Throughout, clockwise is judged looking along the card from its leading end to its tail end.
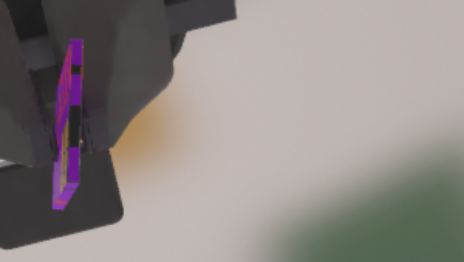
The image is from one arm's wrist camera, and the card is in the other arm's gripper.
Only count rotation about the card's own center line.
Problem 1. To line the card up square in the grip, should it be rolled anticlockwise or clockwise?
Anticlockwise
